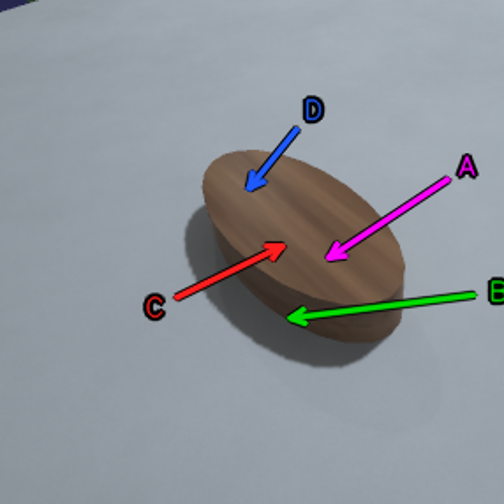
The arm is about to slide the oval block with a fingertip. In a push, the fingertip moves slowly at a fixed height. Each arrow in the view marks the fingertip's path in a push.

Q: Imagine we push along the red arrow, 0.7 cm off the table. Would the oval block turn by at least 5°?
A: No.
